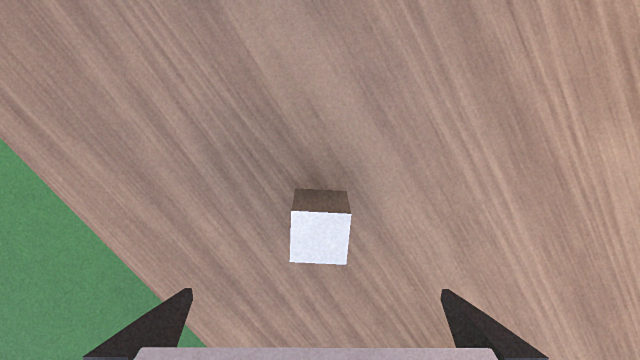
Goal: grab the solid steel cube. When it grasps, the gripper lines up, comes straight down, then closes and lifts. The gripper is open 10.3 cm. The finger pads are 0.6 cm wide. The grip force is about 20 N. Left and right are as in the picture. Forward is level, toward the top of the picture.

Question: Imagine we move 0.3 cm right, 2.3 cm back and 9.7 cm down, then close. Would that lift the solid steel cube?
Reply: Yes

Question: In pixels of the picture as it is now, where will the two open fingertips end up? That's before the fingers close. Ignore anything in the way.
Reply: (250, 227) and (394, 228)

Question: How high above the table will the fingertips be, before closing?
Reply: 1.7 cm
